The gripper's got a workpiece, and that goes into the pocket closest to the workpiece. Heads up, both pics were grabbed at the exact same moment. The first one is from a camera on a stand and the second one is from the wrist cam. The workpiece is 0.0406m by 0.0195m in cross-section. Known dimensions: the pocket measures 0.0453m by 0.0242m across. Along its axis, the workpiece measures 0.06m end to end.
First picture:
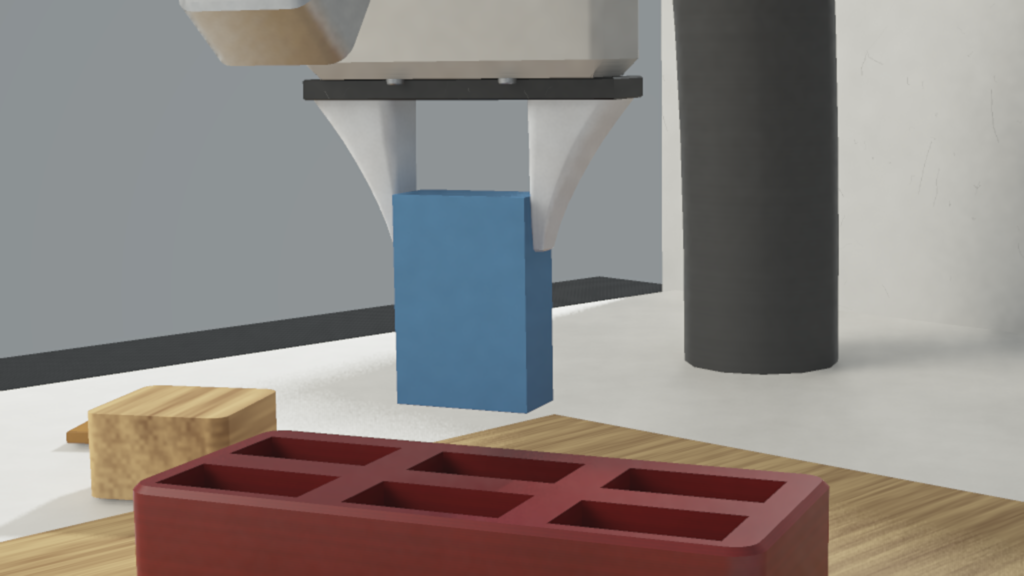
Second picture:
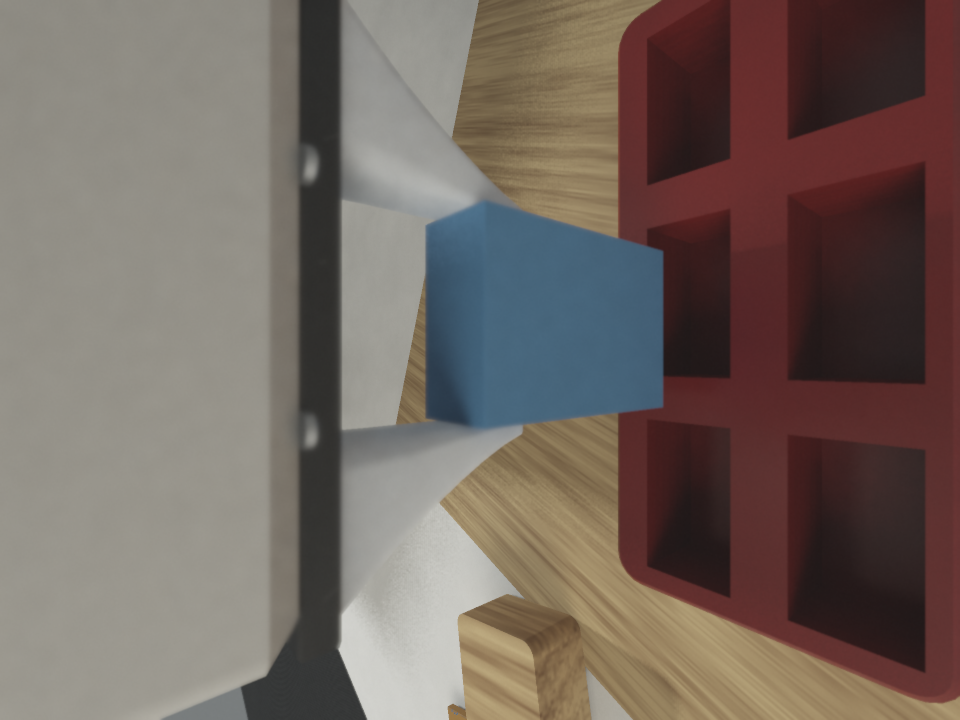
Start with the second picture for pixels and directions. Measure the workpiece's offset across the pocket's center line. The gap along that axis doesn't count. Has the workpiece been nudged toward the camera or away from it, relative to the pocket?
Away from it

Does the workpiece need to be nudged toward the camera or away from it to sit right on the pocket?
Toward it

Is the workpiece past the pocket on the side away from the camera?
Yes

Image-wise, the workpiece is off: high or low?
Low
